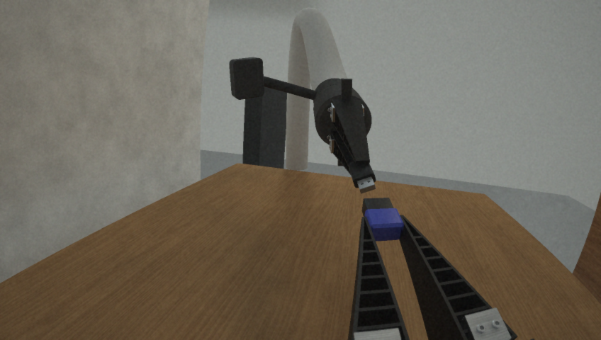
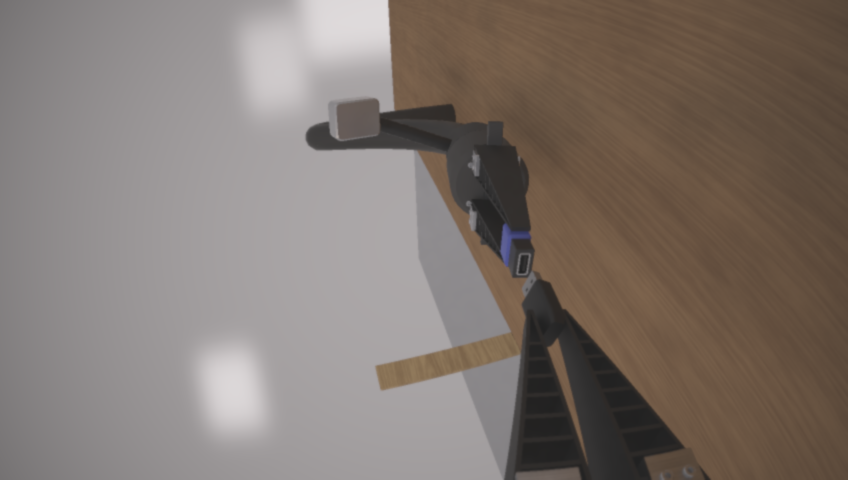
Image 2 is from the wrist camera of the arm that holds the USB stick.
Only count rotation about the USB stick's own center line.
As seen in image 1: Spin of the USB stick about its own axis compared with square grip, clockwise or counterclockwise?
Counterclockwise
